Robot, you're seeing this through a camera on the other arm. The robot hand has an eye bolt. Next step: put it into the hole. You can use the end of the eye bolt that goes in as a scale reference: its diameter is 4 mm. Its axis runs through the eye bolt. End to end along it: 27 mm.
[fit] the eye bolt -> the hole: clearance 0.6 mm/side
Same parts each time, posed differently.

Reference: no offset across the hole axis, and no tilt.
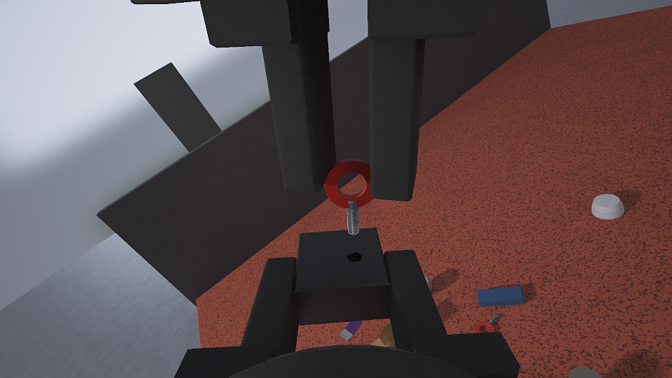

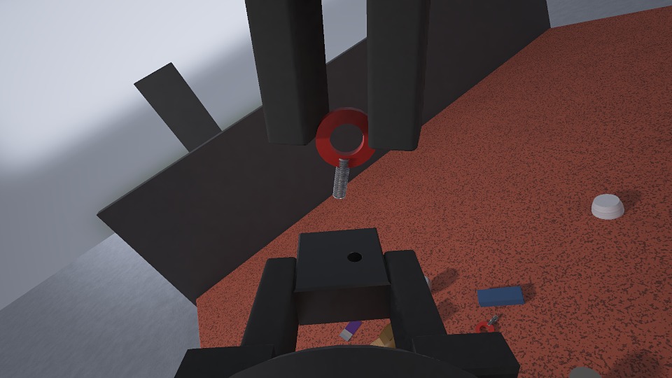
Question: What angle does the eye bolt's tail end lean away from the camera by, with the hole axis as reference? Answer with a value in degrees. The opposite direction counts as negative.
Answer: -2.3
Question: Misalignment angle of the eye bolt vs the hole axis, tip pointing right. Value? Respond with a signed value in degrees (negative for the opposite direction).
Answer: -9.6
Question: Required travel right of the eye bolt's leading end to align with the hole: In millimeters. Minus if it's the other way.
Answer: 4
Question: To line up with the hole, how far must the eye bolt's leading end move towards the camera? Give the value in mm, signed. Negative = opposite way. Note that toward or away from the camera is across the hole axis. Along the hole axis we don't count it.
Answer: -5
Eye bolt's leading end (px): (339, 195)
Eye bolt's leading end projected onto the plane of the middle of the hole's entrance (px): (344, 267)
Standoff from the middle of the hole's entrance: 29 mm

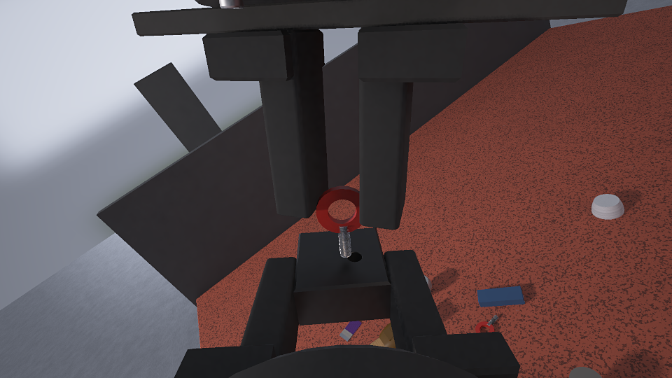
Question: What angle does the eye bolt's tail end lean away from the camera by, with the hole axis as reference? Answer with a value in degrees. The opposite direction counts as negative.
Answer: 0.3
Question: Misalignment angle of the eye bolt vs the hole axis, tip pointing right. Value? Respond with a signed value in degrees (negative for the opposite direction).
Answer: 1.1
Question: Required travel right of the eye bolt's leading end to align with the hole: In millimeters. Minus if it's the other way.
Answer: 3
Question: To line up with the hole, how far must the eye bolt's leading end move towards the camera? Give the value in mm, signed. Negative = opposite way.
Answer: -1
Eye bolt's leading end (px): (345, 254)
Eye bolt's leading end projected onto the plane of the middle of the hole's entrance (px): (346, 259)
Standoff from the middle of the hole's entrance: 2 mm

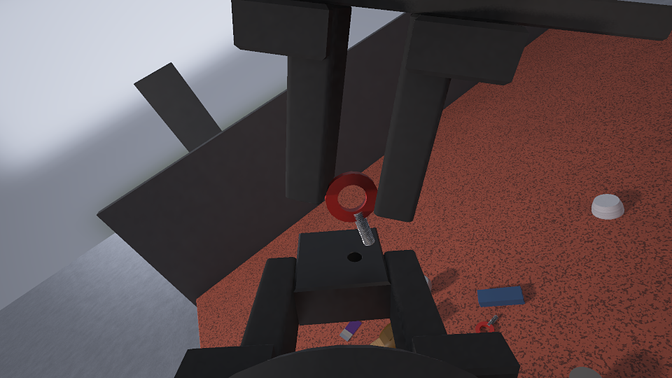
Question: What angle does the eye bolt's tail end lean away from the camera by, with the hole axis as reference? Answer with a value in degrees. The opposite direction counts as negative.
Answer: 2.6
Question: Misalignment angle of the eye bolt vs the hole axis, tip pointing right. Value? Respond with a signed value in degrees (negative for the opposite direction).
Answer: 17.0
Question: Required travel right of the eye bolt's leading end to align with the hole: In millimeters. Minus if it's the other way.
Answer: -5
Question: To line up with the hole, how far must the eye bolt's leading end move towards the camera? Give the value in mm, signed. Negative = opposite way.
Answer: -1
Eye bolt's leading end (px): (369, 242)
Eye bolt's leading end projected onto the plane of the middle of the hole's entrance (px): (369, 259)
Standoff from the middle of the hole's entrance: 8 mm

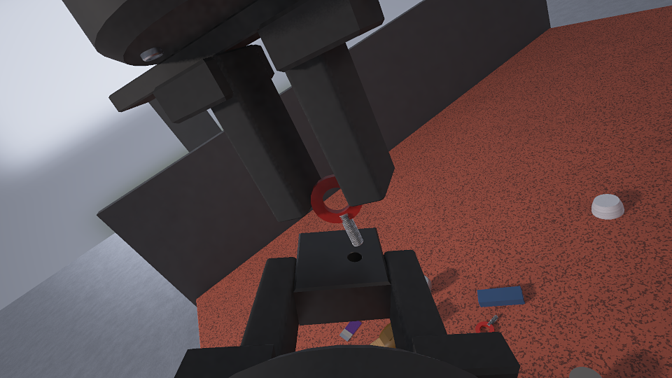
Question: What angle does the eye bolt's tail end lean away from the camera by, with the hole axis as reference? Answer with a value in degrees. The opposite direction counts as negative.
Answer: 4.5
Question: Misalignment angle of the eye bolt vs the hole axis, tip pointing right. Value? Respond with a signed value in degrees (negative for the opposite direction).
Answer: 20.5
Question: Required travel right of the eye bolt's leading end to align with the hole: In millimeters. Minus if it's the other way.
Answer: -1
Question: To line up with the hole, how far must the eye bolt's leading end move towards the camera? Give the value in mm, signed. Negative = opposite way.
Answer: 0
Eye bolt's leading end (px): (358, 242)
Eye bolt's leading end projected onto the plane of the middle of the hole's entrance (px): (358, 257)
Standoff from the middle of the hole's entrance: 6 mm

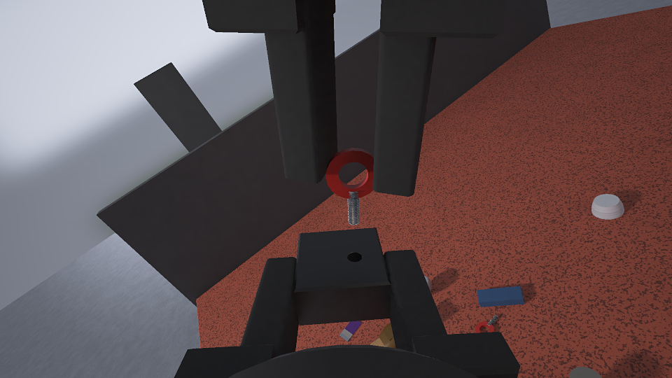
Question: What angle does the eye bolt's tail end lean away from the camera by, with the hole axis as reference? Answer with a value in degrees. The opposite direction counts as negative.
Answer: -1.9
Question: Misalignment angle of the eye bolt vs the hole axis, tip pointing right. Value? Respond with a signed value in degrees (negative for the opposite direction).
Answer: -0.9
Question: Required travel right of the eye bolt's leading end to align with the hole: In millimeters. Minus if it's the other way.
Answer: 0
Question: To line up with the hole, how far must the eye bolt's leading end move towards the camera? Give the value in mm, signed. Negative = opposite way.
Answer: 1
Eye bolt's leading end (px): (354, 221)
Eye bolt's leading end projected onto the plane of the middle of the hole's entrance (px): (355, 254)
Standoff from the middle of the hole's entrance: 14 mm

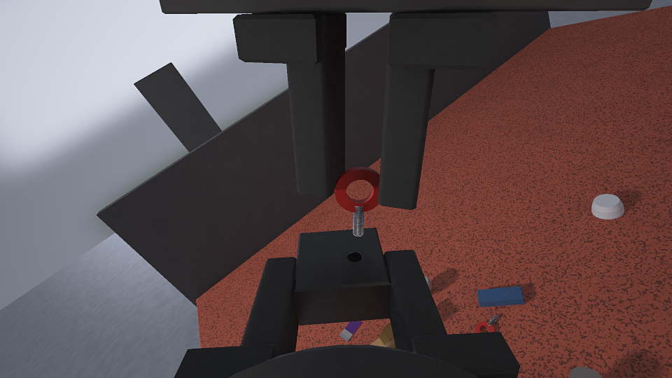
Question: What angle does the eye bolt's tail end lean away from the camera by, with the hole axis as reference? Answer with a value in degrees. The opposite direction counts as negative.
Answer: -1.2
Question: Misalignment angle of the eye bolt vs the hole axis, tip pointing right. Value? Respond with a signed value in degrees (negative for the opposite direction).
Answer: -2.9
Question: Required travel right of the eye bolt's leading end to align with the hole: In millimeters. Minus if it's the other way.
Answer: -2
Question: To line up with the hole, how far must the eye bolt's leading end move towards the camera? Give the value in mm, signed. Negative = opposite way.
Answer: 6
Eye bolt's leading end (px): (358, 233)
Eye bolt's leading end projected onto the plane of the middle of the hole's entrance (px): (358, 245)
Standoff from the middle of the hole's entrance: 6 mm

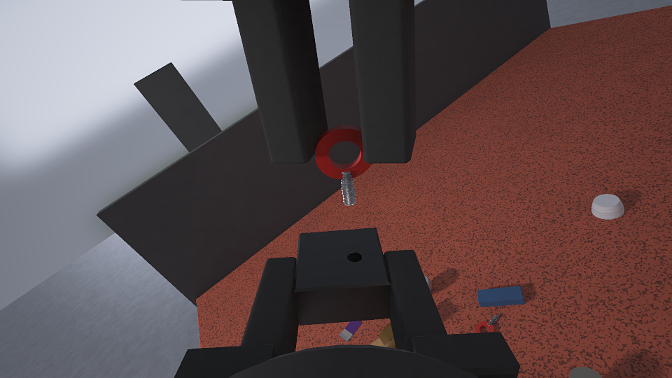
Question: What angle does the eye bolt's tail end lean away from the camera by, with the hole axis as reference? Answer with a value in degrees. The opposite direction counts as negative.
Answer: -9.8
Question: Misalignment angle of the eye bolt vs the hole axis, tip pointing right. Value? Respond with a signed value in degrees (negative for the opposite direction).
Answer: 2.4
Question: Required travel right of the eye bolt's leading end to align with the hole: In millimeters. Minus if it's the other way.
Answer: 1
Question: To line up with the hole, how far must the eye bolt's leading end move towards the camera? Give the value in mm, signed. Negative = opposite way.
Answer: -1
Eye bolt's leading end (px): (349, 202)
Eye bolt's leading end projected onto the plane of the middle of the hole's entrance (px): (352, 258)
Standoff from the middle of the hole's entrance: 24 mm
